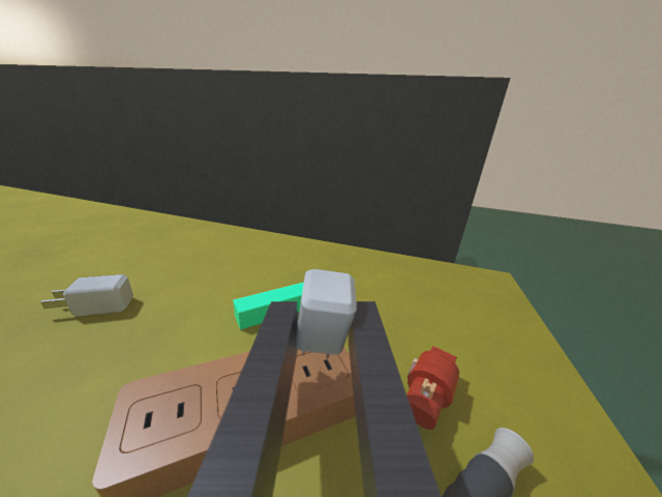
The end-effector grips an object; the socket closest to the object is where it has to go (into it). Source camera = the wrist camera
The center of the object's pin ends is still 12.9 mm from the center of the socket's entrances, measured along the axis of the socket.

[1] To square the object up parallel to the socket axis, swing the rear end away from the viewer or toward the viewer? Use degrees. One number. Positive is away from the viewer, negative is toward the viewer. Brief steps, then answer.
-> If it were straight, the object would be seen about 44° from end-on
It's seen about 32° from end-on
Its rear end leans 44 - 32 = 12° toward the viewer, so its leading end points away from the viewer
Final answer: +12
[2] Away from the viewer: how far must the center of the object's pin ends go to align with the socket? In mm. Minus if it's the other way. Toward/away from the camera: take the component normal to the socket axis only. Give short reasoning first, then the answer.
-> Leading end at (315, 351), socket at (317, 367)
Gap along the axis ≈ 12.9 mm
Pushed straight in, it lands at (314, 369)
Its miss has a component of 1.3 px toward the viewer
Scale that way ≈ 1.49 px/mm
Offset = 1.3 / 1.49 = 0.9 mm
Final answer: +0.9
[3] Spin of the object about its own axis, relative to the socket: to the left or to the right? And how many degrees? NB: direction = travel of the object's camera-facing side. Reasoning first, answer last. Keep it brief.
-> Across its leading end, its midline runs from (302, 350) to (328, 353)
Matched to the socket, that would run from (302, 355) to (327, 348)
So it's rolled about 24° to the left
Final answer: Left, 24 deg
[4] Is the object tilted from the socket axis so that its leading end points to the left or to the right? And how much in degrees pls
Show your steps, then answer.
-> Leading end at (315, 351)
30 mm back along its center line: (323, 315)
If it were straight, that would be at (318, 306)
The difference has a component of 6.1 px to the right
At about 2.1 px/mm, that's 6.1 / 2.1 = 2.9 mm
Its rear end leans asin(2.9 / 30) = 6° that way, so its leading end points to the left
Final answer: Left, 6 deg
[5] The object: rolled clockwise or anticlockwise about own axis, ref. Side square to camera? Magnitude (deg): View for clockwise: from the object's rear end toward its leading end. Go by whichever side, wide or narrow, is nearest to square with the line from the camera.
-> Anticlockwise, 8 deg
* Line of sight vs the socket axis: 41 deg
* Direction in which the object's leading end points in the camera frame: [-0.16, 0.79, 0.60]
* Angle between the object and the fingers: 71 deg
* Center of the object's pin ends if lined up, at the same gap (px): (318, 350)
